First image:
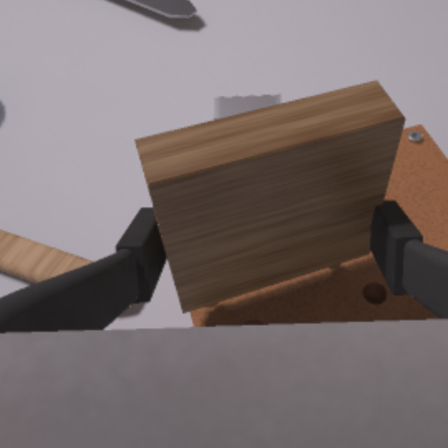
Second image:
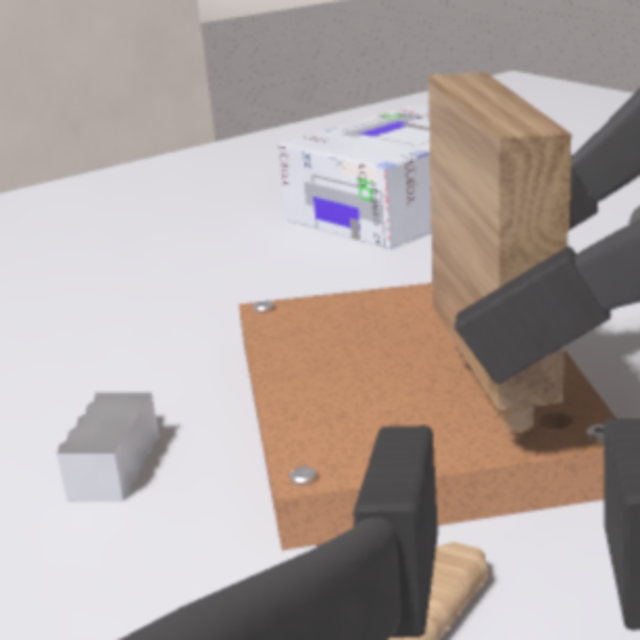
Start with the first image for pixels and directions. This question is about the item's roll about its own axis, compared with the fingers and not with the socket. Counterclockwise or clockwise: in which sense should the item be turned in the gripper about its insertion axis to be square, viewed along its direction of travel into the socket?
Clockwise

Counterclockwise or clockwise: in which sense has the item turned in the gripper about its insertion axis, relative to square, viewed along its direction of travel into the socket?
Counterclockwise

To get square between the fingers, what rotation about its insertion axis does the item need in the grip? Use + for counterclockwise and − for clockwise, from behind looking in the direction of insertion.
-18.2°

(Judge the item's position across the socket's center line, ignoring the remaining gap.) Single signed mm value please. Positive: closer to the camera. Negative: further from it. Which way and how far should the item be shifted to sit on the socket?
6.4

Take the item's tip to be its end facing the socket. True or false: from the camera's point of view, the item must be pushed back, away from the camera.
False

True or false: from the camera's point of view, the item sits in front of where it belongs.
False

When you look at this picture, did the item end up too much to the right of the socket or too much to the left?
left

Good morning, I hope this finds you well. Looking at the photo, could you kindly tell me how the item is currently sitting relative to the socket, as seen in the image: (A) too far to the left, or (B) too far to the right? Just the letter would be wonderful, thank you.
A

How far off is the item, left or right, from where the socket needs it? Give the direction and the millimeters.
11.7 mm left
